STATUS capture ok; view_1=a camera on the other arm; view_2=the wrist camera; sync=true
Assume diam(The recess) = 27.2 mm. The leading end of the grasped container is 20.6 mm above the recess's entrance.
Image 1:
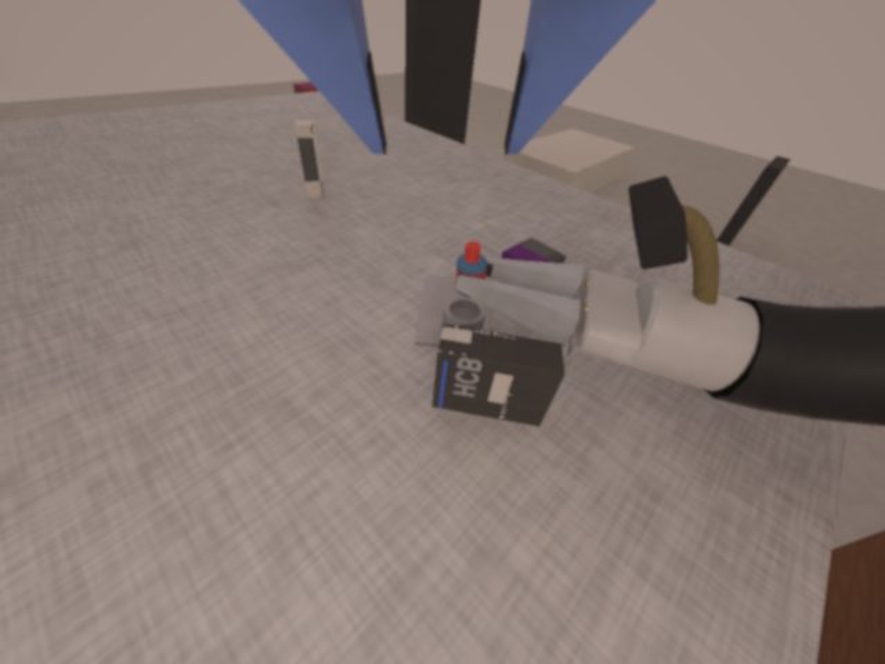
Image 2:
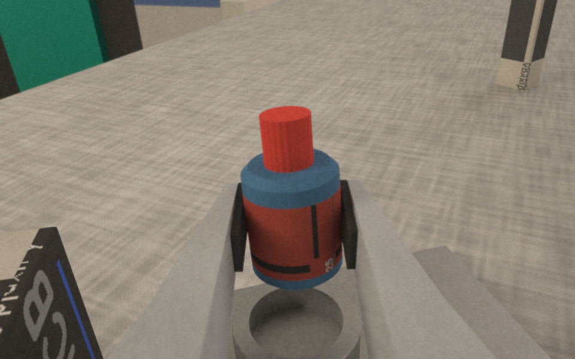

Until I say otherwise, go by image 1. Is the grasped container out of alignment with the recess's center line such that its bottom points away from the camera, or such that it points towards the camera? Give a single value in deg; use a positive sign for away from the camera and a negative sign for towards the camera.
1

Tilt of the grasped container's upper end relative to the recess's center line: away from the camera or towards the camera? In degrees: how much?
1° towards

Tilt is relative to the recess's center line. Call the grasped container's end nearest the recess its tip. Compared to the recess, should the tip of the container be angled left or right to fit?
Left.

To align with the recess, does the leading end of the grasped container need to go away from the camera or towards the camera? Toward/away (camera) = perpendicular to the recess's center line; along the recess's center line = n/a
Towards

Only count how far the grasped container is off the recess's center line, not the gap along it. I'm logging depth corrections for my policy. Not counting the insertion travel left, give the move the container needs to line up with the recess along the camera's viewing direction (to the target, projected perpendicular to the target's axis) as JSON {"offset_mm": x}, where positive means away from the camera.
{"offset_mm": -0.9}

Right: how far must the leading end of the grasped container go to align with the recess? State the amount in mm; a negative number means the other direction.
-1.4

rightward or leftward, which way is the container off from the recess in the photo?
rightward
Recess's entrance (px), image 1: (465, 309)
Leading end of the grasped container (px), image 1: (469, 289)
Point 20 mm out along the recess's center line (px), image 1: (468, 290)
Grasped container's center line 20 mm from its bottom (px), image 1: (471, 269)
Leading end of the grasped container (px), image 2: (297, 266)
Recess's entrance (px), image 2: (295, 318)
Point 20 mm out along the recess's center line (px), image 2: (293, 264)
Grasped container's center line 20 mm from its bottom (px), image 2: (292, 199)
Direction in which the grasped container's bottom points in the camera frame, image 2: [0.08, 0.90, 0.42]
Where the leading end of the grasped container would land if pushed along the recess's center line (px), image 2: (300, 321)
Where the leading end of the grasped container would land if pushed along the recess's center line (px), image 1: (466, 308)

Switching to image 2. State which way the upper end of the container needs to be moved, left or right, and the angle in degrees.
Right, 2 degrees

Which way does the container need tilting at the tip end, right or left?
Left

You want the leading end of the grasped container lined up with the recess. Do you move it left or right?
Left

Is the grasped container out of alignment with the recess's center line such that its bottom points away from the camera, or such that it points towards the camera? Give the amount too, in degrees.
4° towards

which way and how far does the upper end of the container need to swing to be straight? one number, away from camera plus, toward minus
-4°
